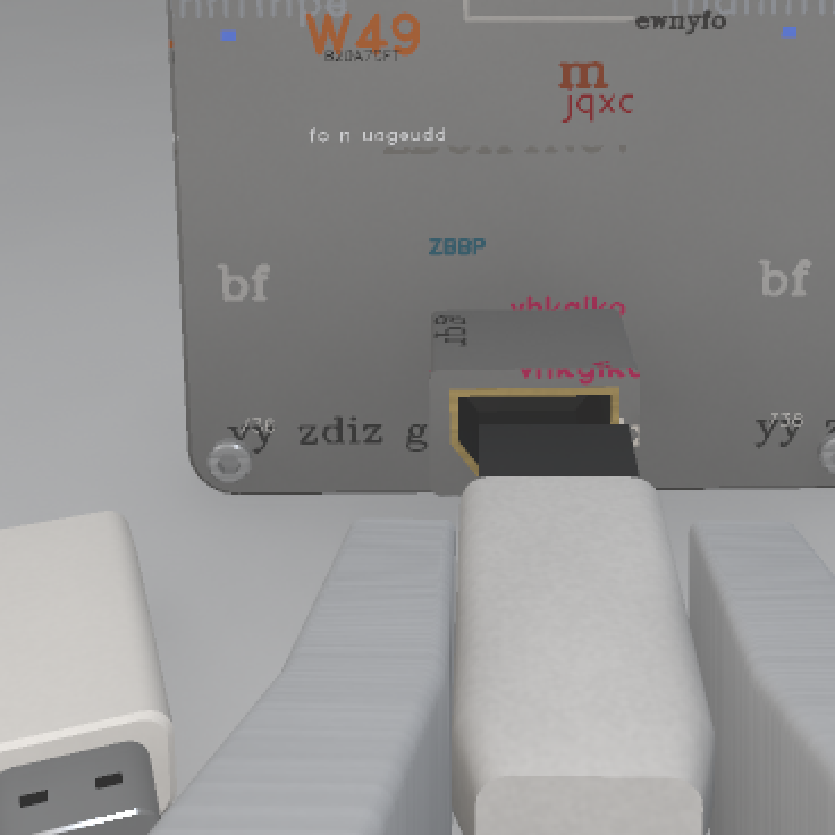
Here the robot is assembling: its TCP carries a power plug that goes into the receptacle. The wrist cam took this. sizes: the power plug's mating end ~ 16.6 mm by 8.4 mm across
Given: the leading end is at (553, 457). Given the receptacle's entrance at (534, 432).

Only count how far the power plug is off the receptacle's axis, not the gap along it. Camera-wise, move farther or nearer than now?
Nearer
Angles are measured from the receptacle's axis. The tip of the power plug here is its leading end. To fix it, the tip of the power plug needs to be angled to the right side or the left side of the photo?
It needs to be angled to the left side.
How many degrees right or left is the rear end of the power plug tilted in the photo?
1.9° left.
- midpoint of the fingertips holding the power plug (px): (572, 643)
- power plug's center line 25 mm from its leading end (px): (565, 591)
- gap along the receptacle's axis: 0.4 mm
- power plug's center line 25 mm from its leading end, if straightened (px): (574, 590)
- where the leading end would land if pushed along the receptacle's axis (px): (553, 455)
